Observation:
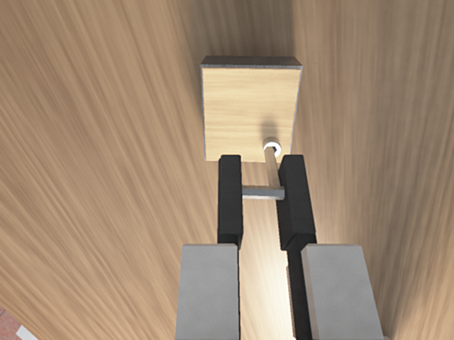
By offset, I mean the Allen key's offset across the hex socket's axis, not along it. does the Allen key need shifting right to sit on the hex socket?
yes

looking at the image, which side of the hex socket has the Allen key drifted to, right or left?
left

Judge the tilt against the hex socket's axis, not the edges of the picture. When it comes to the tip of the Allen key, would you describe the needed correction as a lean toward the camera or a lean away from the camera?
Toward

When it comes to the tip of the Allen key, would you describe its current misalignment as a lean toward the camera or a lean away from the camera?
Away

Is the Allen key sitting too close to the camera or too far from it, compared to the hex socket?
Too close

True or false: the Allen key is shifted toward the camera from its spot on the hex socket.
True
